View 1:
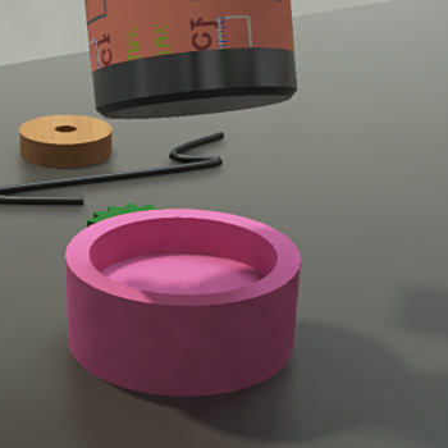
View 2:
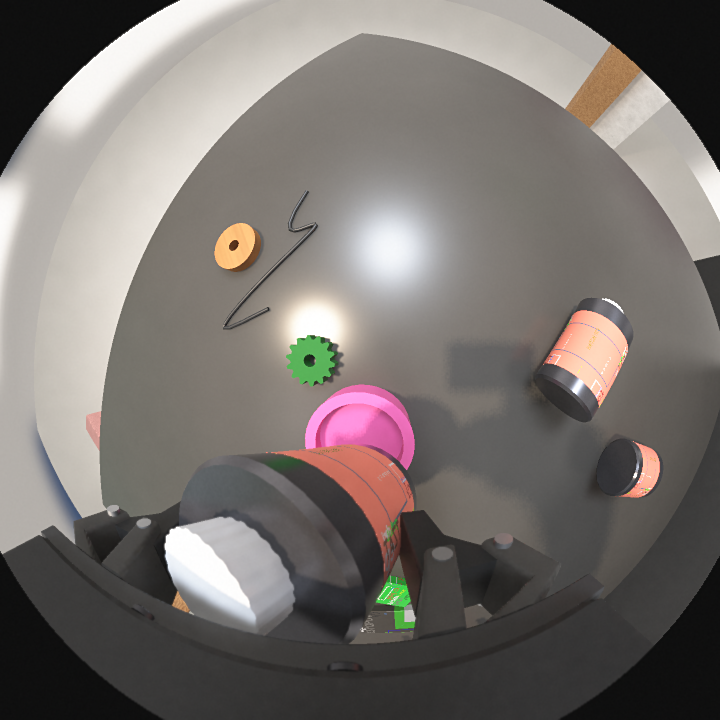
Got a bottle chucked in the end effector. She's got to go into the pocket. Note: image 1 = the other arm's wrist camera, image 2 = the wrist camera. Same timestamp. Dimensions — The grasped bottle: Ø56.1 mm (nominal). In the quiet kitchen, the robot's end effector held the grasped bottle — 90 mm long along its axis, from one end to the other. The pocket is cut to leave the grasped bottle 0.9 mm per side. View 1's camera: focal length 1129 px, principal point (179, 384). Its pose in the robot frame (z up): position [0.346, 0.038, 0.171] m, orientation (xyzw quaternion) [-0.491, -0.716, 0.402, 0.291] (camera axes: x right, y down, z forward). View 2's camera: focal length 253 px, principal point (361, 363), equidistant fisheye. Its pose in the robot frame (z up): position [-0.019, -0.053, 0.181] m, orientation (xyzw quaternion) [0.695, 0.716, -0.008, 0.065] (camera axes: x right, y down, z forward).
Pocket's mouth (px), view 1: (183, 253)
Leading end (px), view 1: (196, 107)
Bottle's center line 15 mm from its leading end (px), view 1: (191, 52)
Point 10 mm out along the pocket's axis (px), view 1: (184, 222)
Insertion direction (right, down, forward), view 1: [-0.02, 0.86, 0.51]
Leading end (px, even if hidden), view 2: (358, 499)
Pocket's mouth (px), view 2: (358, 446)
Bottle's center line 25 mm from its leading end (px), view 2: (337, 514)
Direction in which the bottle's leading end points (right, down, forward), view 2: [0.32, 0.24, 0.92]
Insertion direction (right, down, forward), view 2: [0.10, -0.08, 0.99]
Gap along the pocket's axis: 4.80 cm
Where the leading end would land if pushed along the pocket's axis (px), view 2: (367, 457)
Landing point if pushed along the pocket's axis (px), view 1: (192, 265)

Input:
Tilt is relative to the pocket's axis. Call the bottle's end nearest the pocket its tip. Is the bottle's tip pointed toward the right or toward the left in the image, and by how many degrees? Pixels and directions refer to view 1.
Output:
Toward the right, 7°

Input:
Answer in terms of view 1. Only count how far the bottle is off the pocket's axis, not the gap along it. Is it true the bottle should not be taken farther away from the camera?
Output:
No

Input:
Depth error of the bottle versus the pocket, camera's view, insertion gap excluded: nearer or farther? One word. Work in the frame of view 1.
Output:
nearer

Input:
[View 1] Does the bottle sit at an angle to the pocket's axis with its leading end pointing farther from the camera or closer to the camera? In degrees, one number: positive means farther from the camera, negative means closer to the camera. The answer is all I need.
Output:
-22

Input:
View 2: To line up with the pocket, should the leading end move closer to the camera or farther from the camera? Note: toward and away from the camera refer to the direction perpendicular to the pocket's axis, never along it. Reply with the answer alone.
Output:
Closer

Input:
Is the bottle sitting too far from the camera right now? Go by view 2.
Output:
Yes
